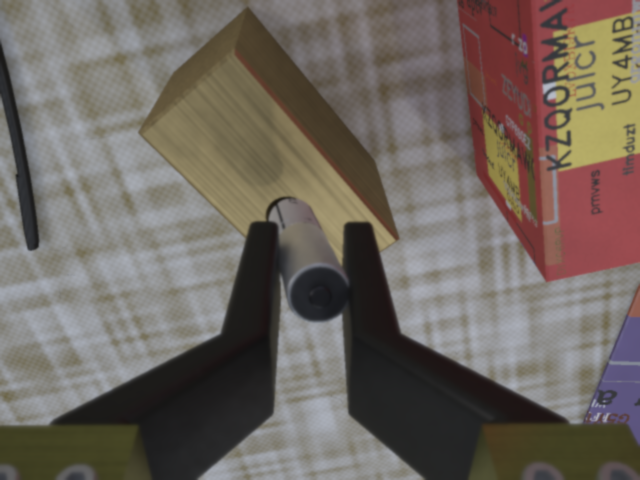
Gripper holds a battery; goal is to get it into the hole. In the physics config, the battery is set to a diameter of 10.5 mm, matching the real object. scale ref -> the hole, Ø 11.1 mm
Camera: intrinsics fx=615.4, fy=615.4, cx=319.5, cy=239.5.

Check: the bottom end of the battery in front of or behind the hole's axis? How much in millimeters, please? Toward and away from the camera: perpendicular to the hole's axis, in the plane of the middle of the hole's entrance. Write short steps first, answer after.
Tip at [291, 220], hole at [287, 215]
Gap along the axis ≈ 14.9 mm
Pushed straight in, it lands at [291, 191]
Its miss has a component of 24.1 px toward the viewer
Scale that way ≈ 3.56 px/mm
Offset = 24.1 / 3.56 = 6.8 mm
Answer: In front, 6.8 mm

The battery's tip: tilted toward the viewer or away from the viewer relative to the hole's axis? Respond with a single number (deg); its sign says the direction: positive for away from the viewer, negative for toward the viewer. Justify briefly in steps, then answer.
Tip at [291, 220]
30 mm back along its center line: [308, 265]
If it were straight, that would be at [293, 297]
The difference has a component of 29.2 px toward the viewer
At about 4.53 px/mm, that's 29.2 / 4.53 = 6.4 mm
Its back end leans asin(6.4 / 30) = 12° that way, so its tip points away from the viewer
Answer: 12

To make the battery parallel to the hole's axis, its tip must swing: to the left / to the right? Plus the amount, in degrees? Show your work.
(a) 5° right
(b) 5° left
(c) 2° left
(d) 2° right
Tip at [291, 220]
30 mm back along its center line: [308, 265]
If it were straight, that would be at [293, 297]
The difference has a component of 15.4 px to the right
At about 5.45 px/mm, that's 15.4 / 5.45 = 2.8 mm
Its back end leans asin(2.8 / 30) = 5° that way, so its tip points to the left
Answer: a

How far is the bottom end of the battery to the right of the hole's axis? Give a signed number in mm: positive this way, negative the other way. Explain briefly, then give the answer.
Tip at [291, 220], hole at [287, 215]
Gap along the axis ≈ 14.9 mm
Pushed straight in, it lands at [291, 191]
Its miss has a component of 4.4 px to the right
Scale that way ≈ 3.98 px/mm
Offset = 4.4 / 3.98 = 1.1 mm
Answer: 1.1
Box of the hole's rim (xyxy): [265, 196, 308, 234]
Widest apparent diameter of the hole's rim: 43 px
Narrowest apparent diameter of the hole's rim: 38 px
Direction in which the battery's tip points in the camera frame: [-0.14, -0.30, 0.94]
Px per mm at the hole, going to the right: 3.9
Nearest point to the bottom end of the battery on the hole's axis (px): [287, 245]
